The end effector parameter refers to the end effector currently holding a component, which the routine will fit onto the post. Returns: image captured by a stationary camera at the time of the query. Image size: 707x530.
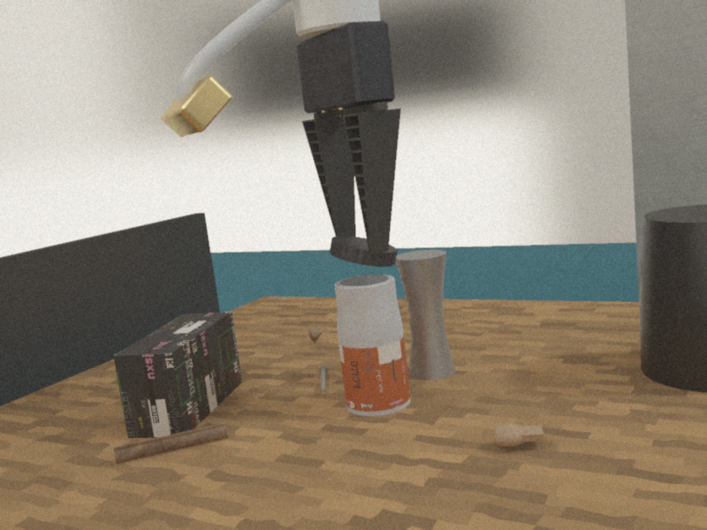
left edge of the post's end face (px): (335, 283)

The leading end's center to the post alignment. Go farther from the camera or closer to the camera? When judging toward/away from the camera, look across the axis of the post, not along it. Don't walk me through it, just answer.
closer
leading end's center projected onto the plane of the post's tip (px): (364, 277)
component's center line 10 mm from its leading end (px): (364, 246)

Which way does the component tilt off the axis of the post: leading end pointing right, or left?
left

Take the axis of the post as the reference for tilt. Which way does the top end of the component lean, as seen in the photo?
Right
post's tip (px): (364, 280)
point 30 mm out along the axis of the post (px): (360, 246)
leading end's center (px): (362, 257)
